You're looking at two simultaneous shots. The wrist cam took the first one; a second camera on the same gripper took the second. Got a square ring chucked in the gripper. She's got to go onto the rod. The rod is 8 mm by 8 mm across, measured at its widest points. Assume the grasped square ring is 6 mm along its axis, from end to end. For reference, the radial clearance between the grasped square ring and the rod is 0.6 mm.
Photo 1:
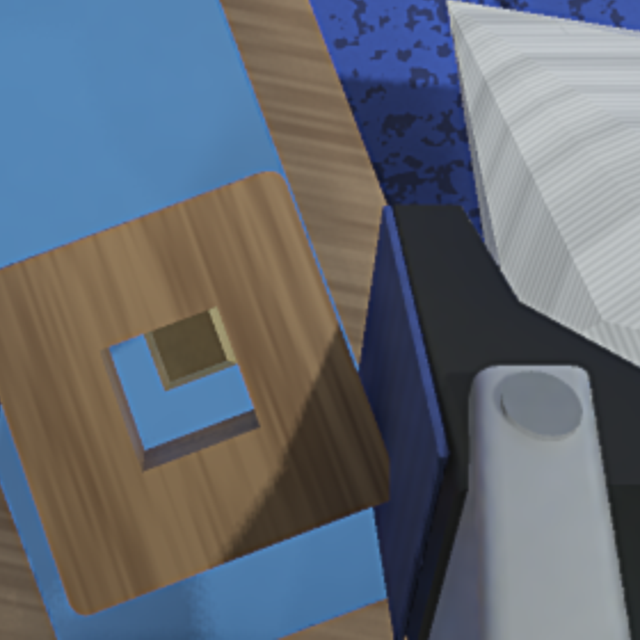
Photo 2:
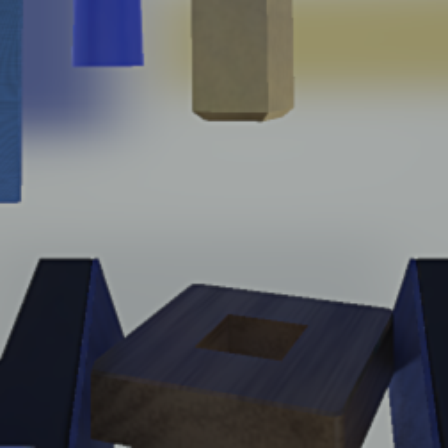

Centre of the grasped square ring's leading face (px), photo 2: (253, 335)
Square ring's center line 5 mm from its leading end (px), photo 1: (179, 385)
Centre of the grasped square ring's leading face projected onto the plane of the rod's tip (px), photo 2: (250, 116)
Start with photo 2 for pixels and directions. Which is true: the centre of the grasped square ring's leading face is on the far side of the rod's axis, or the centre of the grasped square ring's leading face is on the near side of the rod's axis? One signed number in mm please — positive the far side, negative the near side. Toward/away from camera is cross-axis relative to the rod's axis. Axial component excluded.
2.6
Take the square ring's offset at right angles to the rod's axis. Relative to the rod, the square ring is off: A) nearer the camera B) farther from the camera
B
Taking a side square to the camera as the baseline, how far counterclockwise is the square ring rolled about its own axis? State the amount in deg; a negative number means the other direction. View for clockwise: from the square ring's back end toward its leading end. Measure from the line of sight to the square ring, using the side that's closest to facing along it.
20
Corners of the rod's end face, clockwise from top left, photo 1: (148, 324), (205, 302), (227, 360), (170, 382)
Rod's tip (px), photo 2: (244, 119)
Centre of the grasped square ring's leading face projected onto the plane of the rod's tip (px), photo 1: (182, 315)
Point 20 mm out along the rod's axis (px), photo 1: (187, 398)
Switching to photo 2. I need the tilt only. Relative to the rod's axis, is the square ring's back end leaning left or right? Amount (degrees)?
Left, 1°
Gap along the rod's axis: 22.3 mm
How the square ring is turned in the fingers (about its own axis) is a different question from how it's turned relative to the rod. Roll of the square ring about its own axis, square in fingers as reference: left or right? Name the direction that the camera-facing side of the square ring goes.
Left
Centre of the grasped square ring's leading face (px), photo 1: (179, 373)
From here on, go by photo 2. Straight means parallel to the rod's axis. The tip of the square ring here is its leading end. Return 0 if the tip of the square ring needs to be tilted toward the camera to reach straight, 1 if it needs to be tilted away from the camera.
1
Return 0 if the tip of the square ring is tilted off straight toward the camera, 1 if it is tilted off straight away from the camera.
0
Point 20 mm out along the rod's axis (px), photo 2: (247, 321)
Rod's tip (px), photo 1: (188, 342)
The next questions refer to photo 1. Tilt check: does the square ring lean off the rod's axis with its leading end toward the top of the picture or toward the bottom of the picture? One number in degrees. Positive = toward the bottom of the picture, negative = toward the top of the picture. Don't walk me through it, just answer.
4
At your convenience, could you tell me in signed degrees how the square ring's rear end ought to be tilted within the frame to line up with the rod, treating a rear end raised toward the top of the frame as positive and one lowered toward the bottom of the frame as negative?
-4°
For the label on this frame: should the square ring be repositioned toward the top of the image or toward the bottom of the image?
Bottom
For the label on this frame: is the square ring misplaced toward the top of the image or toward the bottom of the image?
Top
